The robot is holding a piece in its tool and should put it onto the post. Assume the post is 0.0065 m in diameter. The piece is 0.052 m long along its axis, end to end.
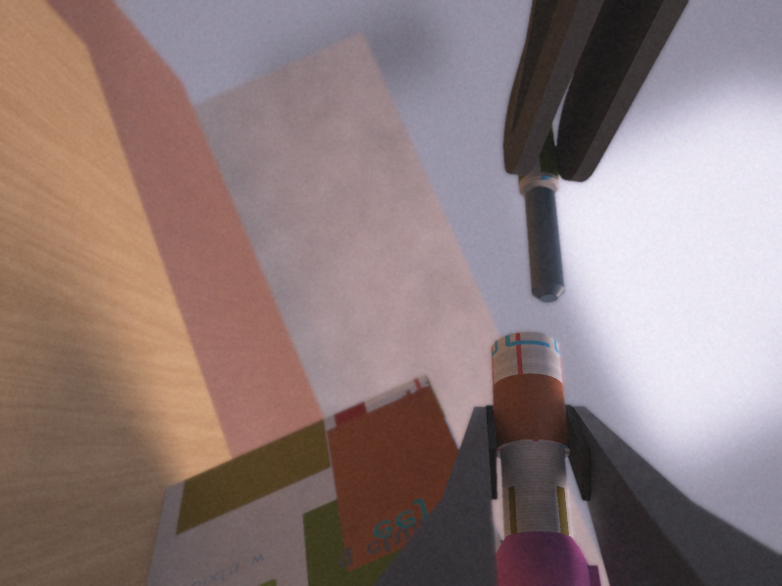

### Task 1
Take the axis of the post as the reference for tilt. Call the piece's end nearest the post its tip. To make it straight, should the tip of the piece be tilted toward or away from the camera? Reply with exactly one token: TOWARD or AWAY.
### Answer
TOWARD
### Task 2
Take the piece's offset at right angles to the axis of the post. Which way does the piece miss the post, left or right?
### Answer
left
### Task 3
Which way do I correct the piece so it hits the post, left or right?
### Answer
right
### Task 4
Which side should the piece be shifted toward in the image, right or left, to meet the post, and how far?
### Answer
Right, 5 mm
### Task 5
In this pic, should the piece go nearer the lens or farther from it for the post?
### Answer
Nearer
